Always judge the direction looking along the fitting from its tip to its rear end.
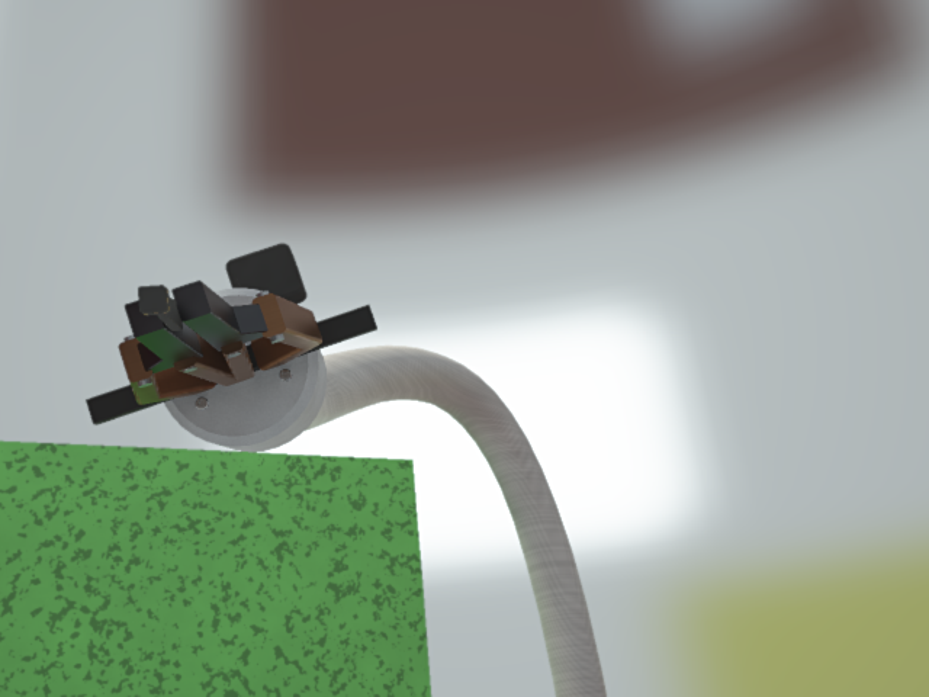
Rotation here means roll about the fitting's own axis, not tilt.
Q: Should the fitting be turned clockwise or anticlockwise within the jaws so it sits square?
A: Anticlockwise
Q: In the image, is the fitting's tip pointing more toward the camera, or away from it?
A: Toward
